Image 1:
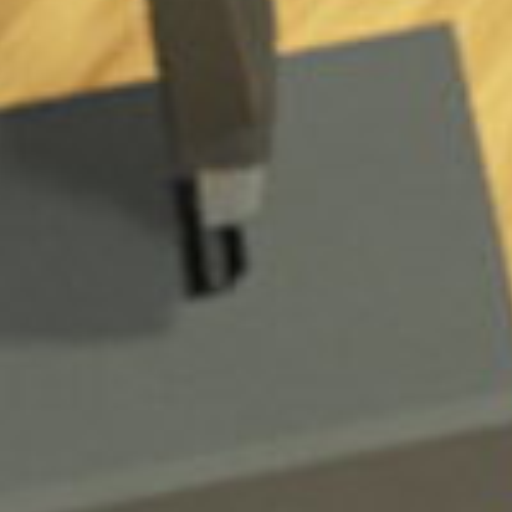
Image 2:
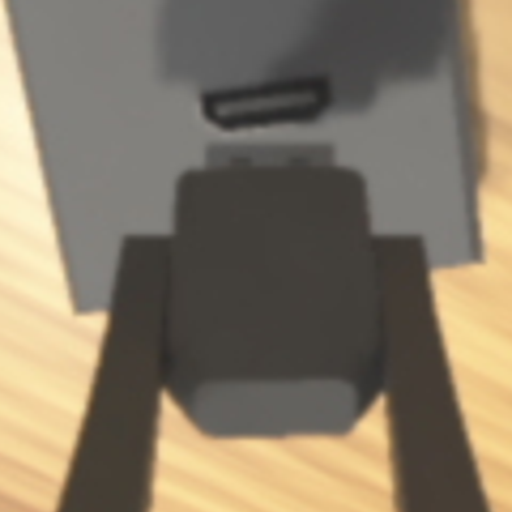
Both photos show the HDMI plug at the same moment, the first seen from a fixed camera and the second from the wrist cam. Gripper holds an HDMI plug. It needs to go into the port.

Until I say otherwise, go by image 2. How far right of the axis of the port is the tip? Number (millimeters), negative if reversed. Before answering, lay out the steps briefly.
Tip at (270, 160), port at (265, 106)
Gap along the axis ≈ 7.2 mm
Pushed straight in, it lands at (270, 132)
Its miss has a component of 4.3 px right
Scale that way ≈ 8.85 px/mm
Offset = 4.3 / 8.85 = 0.5 mm
Answer: 0.5

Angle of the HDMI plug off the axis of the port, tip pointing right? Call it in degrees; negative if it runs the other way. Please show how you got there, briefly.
Tip at (270, 160)
30 mm back along its center line: (273, 311)
If it were straight, that would be at (270, 296)
The difference has a component of 2.9 px right
At about 10.45 px/mm, that's 2.9 / 10.45 = 0.3 mm
Its tail end leans asin(0.3 / 30) = 1° that way, so its tip points left
Answer: -1

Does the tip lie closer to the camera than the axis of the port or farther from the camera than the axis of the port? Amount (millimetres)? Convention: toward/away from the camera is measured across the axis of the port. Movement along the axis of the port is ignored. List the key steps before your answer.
Image 2: tip at (270, 160), port at (265, 106)
Image 1: tip at (234, 168), port at (209, 233)
Let g be the gap along the axis, d the offset away from image 2's camera, and s the offset to the right in image 2
s ≈ 0.5 mm
In image 2 it looks 5.9 mm out along the axis: 0.41 g + 0.91 d = 5.9
In image 1 it looks 5.0 mm out along the axis: 0.71 g - 0.13 d + 0.69 s = 5.0
Solving: g = 7.2 mm, d = 3.3 mm
Answer: 3.3 mm farther

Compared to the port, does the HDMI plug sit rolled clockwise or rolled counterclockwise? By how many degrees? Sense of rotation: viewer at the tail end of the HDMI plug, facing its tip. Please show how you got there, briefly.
Across its tip, its midline runs from (206, 160) to (333, 160)
Matched to the port, that would run from (207, 168) to (333, 152)
So it's rolled about 8° clockwise
Answer: 8 deg clockwise

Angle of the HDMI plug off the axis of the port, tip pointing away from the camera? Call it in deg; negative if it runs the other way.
-3

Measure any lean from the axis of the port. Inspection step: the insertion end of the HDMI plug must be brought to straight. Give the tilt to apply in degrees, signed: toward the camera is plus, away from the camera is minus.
-3°

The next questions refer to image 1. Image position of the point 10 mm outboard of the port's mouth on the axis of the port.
(191, 153)

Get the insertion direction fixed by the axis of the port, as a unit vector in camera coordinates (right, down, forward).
[0.03, 0.72, 0.69]

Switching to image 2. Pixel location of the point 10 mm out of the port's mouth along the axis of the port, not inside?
(265, 144)

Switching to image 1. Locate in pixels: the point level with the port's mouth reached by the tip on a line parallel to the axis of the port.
(247, 225)
